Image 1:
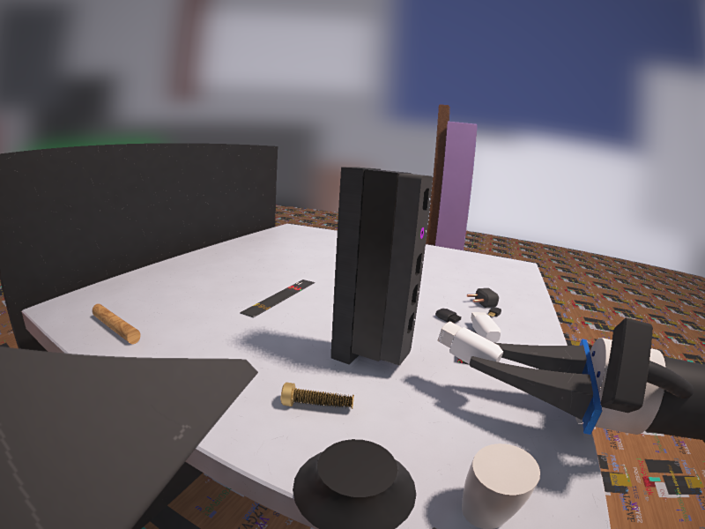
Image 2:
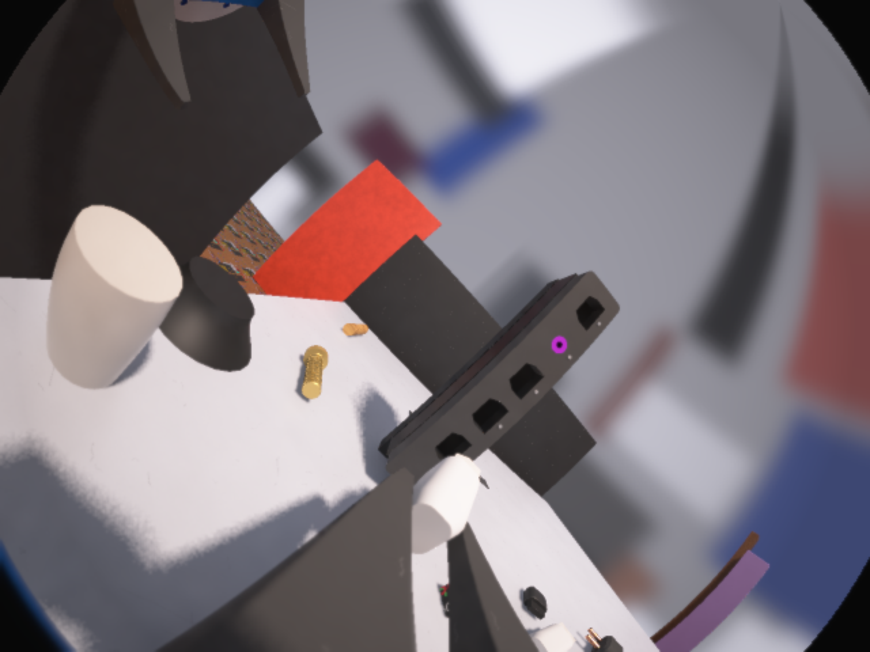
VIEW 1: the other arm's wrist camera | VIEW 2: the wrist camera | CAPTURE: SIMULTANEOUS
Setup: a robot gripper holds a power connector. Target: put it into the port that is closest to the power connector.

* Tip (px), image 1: (443, 332)
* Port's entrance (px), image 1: (410, 323)
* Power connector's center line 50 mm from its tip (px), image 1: (493, 360)
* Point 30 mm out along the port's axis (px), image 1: (443, 332)
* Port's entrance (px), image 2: (451, 448)
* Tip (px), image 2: (456, 472)
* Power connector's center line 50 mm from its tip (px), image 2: (423, 524)
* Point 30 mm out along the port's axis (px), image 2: (456, 472)
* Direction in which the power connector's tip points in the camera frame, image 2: [0.26, 0.13, 0.96]
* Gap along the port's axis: 29.7 mm
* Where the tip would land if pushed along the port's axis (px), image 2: (451, 448)
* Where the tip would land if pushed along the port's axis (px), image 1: (410, 323)
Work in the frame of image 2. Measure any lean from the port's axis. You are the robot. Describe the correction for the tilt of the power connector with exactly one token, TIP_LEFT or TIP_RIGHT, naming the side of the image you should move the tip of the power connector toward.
TIP_LEFT
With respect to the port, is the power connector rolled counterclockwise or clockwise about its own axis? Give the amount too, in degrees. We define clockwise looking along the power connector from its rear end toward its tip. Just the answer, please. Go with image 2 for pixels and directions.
0 degrees
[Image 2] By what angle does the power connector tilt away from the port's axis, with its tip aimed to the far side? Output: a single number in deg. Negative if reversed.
9
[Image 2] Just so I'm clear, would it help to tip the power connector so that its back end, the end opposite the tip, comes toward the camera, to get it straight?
No
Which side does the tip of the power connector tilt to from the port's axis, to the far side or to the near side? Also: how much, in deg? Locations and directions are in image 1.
Far side, 11 degrees
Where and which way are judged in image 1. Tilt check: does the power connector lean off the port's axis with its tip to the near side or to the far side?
Far side
